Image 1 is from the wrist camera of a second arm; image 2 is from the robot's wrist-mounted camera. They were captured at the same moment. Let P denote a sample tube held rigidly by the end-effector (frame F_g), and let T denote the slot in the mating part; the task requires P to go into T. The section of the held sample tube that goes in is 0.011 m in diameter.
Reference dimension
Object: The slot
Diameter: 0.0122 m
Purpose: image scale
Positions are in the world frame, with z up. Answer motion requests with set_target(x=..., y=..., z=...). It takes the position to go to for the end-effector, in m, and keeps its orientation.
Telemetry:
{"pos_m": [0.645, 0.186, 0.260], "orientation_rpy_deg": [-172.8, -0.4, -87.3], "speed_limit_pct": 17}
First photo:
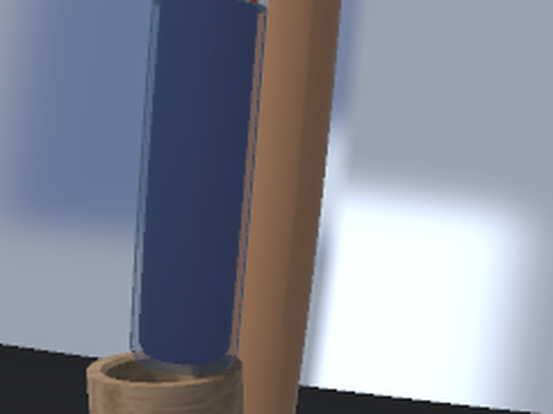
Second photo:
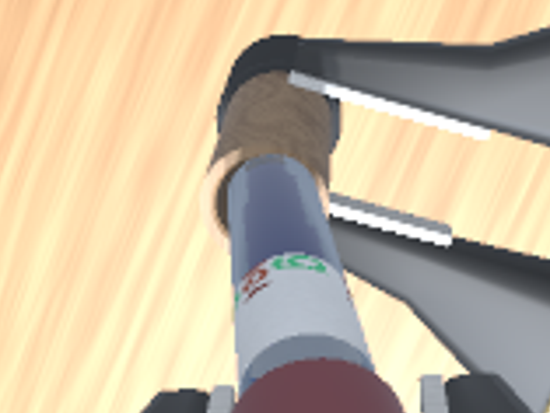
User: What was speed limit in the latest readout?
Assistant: 17%
